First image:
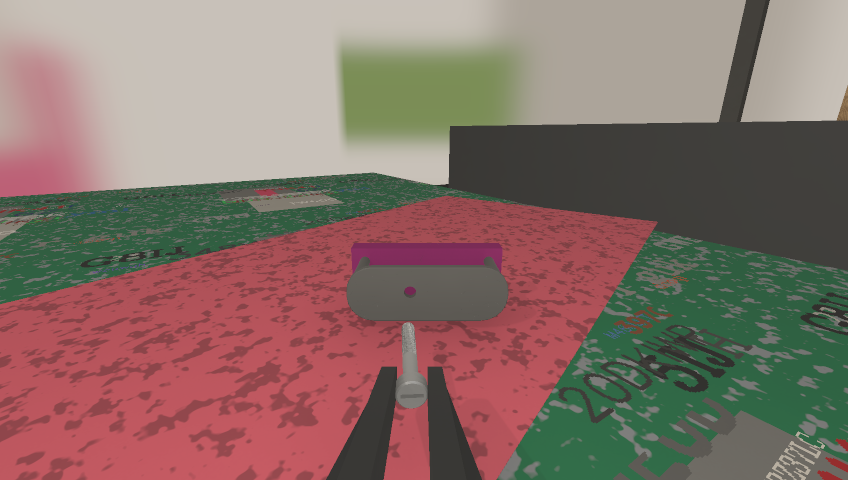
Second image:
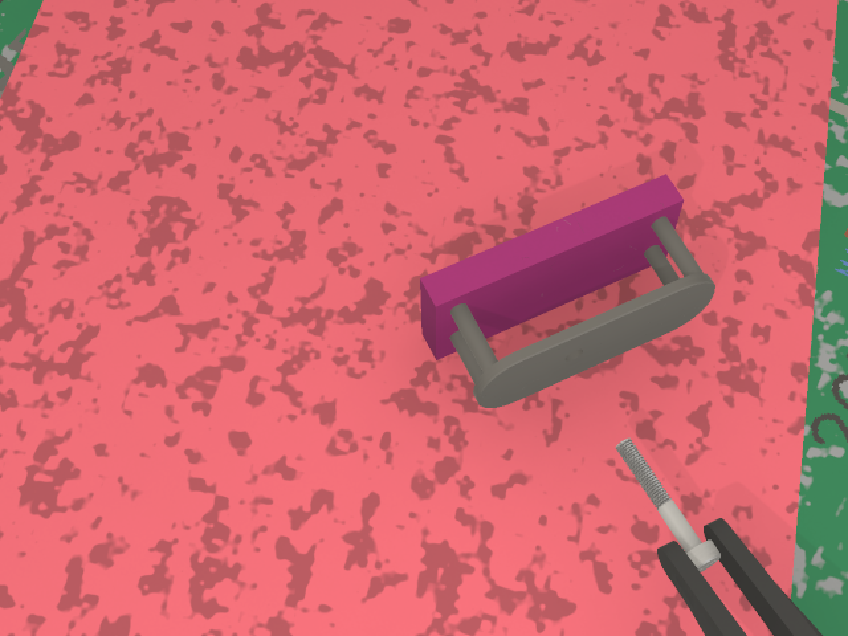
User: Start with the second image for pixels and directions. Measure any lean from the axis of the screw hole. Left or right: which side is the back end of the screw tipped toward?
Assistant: Right
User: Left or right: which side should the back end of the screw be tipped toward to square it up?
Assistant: Left
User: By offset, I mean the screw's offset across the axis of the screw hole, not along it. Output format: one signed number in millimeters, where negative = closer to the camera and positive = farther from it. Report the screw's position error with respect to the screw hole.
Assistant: 2.3
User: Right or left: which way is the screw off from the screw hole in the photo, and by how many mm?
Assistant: Left, 0.7 mm
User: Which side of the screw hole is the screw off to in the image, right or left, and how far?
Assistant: Left, 0.7 mm
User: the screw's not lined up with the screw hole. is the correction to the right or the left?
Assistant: to the right
